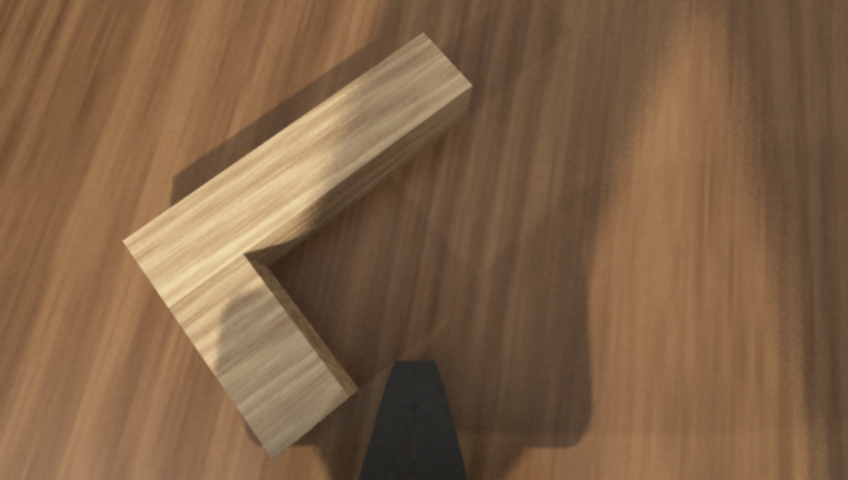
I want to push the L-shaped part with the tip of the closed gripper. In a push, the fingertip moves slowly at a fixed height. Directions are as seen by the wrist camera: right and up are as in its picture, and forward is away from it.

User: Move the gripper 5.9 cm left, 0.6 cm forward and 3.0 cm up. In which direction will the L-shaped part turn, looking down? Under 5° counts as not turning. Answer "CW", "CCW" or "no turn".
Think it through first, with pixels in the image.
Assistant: The push goes from (415, 369) to (220, 264).
In the image, it goes mostly left.
The center of mass is at (301, 225). Projected to the push's height, it's at (305, 229).
The push's line passes below the center of mass.
Pushing left, below the center of mass, turns it clockwise.
Answer: CW
